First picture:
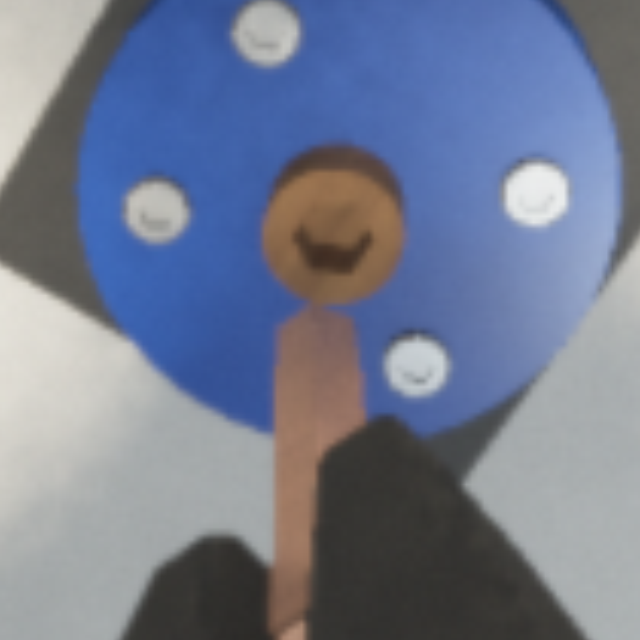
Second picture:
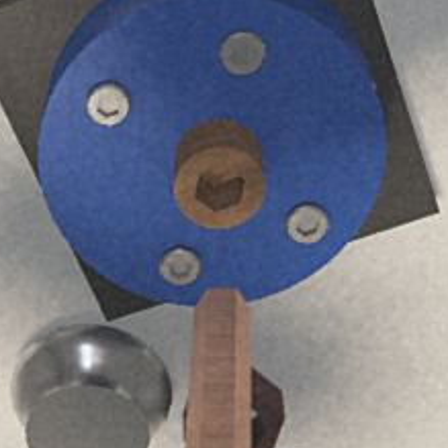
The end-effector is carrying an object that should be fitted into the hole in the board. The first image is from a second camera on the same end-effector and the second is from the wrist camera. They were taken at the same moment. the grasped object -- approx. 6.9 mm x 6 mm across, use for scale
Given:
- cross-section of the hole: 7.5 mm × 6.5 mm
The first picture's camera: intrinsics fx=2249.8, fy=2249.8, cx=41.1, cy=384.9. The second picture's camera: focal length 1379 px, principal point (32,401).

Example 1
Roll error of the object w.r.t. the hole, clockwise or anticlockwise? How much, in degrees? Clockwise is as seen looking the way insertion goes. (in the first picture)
20 deg clockwise

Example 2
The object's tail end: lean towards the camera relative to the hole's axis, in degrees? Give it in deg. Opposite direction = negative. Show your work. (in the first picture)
If it were straight, the object would be seen about 20° from end-on
It's seen about 20° from end-on
Its tail end leans 20 - 20 = 0°
Answer: 0

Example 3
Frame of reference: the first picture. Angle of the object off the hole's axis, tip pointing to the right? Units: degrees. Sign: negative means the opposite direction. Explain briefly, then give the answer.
Tip at (318,342)
20 mm back along its center line: (321,439)
If it were straight, that would be at (306,440)
The difference has a component of 15.2 px to the right
At about 14.56 px/mm, that's 15.2 / 14.56 = 1.0 mm
Its tail end leans asin(1.0 / 20) = 3° that way, so its tip points to the left
Answer: -3
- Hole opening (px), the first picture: (332,238)
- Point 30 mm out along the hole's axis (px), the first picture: (319,353)
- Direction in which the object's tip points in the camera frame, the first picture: [0.10, -0.35, 0.93]
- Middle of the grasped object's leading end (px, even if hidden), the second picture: (222,307)
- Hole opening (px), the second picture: (219,188)
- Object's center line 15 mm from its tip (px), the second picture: (219,374)
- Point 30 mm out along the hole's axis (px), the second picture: (226,302)
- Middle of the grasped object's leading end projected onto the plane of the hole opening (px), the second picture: (215,193)
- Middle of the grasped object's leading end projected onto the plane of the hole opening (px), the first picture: (332,228)

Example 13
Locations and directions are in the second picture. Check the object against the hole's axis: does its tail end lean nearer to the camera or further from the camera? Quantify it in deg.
2 deg nearer

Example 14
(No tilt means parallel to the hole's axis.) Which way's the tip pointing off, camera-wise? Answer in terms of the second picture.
Away from the camera.
